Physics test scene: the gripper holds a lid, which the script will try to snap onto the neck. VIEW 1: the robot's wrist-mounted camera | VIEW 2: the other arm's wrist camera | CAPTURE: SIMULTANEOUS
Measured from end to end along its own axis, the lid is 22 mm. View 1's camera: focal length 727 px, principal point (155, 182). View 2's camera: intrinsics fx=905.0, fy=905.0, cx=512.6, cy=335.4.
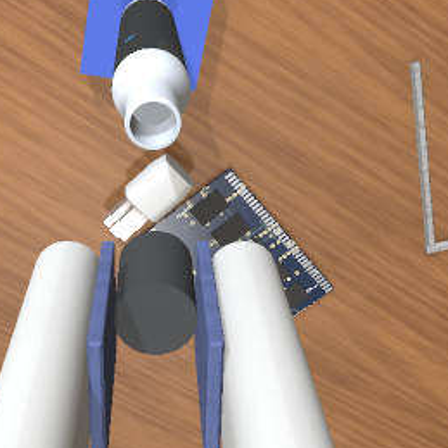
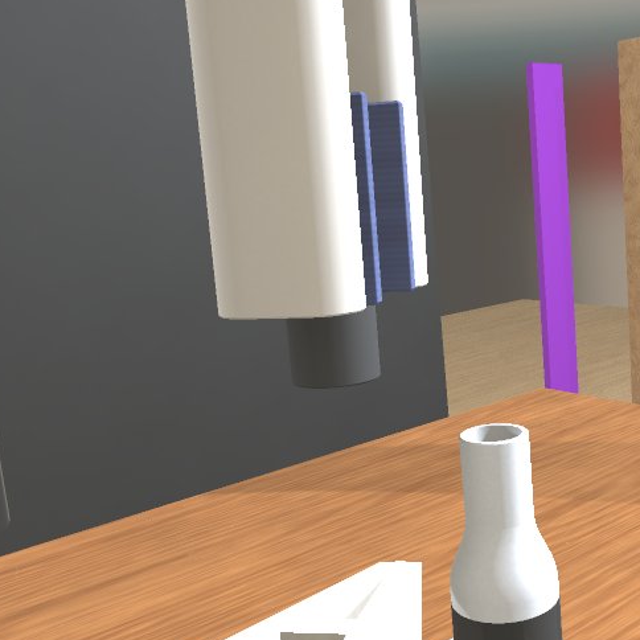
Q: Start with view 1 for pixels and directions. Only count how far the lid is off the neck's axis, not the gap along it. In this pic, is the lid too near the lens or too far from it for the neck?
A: Too far
